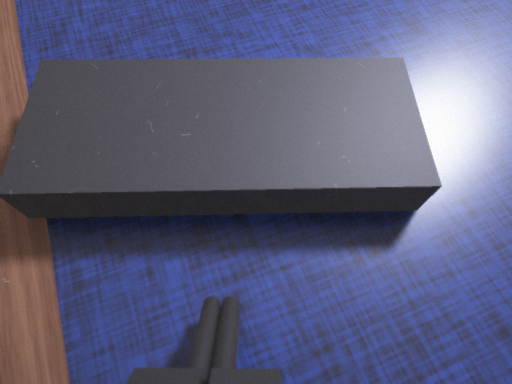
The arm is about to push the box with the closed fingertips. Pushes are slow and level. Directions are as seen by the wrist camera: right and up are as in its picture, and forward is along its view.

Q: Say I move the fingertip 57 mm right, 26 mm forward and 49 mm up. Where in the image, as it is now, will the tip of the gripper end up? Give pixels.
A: (357, 180)

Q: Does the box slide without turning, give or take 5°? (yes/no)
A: no

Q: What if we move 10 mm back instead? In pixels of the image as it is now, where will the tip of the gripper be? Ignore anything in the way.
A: (218, 324)
